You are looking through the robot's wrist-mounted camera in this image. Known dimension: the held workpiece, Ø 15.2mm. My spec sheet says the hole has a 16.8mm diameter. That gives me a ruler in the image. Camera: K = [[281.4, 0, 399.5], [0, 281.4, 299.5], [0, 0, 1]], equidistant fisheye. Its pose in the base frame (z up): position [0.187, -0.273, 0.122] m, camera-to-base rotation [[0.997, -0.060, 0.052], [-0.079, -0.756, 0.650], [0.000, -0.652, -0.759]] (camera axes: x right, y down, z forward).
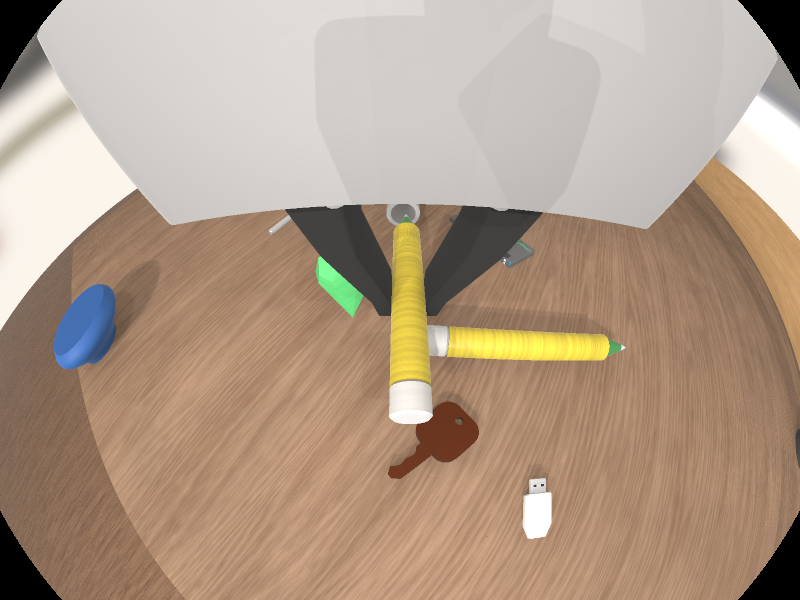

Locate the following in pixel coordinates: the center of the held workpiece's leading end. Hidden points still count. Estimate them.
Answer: (406, 215)

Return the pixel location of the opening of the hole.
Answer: (403, 213)

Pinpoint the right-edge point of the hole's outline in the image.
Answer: (415, 213)

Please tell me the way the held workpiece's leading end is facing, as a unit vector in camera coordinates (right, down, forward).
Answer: [0.00, -0.76, 0.65]

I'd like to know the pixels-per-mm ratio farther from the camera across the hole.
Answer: 1.2

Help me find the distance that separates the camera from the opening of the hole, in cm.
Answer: 19.3 cm

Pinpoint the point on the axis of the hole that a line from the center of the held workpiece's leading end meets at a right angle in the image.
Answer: (403, 222)

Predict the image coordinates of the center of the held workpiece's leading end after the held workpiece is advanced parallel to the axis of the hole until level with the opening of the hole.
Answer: (405, 207)

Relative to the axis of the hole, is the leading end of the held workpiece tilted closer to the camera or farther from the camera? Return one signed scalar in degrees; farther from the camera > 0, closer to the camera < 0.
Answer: 0

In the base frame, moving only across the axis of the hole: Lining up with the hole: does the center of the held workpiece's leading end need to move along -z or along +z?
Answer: -z

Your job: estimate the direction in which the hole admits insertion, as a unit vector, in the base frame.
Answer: [0.08, 1.00, 0.00]

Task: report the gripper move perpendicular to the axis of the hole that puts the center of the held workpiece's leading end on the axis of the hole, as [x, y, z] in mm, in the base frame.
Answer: [-1.7, 0.1, -5.2]

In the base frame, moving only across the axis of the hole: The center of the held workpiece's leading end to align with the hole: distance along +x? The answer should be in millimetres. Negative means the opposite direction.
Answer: -1.7

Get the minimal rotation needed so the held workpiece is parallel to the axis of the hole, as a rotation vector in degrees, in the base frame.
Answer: [0, 0, 0]

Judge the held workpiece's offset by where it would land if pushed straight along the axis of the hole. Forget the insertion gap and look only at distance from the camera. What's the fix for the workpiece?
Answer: Move it away from the camera.

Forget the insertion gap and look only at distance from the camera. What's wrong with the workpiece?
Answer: Too close to the camera.
